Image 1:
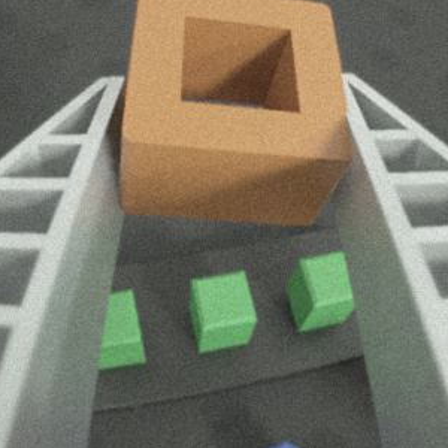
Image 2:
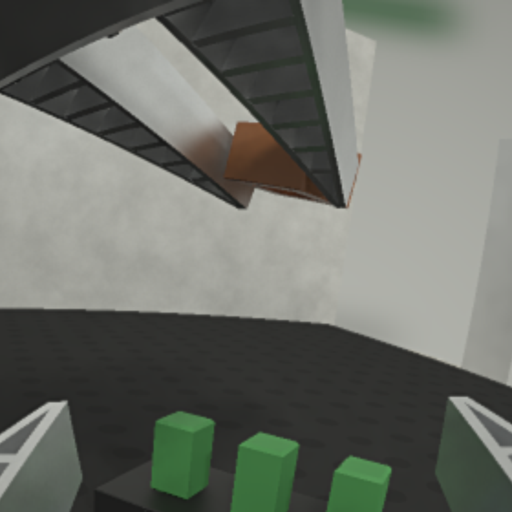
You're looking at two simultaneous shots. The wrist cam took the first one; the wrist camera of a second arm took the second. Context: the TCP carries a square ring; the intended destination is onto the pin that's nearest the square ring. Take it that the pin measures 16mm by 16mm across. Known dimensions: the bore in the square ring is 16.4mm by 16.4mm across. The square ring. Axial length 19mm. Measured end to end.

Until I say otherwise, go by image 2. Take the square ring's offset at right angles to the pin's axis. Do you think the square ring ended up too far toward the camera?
No

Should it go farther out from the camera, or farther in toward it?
Farther in toward the camera, 3 mm.

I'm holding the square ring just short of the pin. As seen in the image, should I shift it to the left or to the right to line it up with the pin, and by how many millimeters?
To the right, 6 mm

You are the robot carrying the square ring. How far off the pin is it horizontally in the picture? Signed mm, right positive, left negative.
-6 mm

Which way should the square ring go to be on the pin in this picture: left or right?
right

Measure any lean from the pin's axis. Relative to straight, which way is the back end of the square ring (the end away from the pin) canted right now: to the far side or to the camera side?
Camera side

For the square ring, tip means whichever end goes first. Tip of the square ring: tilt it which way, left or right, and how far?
5° to the right
